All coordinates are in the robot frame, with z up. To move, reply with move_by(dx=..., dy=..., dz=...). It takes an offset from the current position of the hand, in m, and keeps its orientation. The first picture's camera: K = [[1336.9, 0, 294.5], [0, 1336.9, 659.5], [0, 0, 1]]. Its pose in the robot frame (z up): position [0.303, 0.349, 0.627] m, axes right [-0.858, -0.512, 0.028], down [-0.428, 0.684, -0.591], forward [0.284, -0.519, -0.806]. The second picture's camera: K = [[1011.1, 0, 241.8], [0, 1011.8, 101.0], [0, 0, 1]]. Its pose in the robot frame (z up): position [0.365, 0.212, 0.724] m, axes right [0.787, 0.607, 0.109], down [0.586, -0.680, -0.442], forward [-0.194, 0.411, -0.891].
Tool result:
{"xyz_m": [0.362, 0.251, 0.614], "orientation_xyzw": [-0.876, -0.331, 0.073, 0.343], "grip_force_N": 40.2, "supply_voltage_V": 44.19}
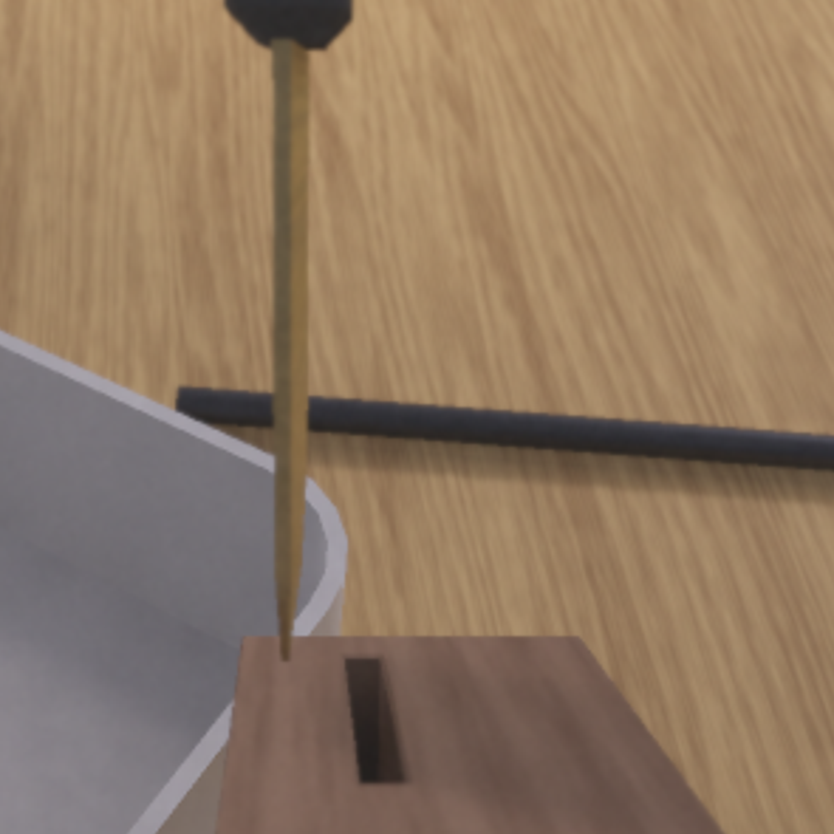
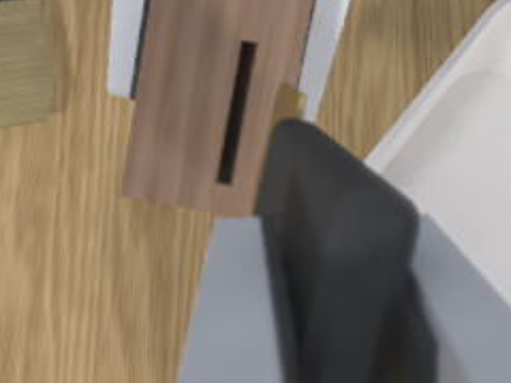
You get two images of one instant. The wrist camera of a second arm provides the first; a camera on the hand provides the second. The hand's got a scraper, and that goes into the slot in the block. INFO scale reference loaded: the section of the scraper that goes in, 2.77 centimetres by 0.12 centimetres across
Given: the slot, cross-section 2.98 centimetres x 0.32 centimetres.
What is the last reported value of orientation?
[-0.876, -0.331, 0.073, 0.343]
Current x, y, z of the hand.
[0.362, 0.251, 0.614]
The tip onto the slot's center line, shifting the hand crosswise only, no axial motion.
move_by(dx=-0.007, dy=0.000, dz=0.003)
